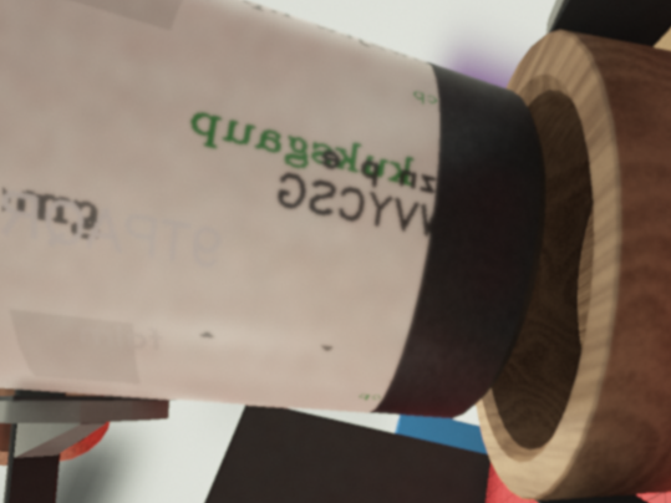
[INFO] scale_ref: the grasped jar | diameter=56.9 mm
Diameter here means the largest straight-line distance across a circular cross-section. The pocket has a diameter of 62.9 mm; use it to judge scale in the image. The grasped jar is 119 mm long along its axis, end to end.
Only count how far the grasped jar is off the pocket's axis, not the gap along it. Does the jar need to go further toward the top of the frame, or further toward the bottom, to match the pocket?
Further toward the bottom
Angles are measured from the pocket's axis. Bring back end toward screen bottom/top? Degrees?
Toward screen bottom, 7°
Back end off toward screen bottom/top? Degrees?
Toward screen top, 7°
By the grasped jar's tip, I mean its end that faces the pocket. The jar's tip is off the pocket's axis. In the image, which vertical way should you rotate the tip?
Up
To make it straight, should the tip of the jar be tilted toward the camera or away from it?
The tip should be tilted 7° toward the camera.
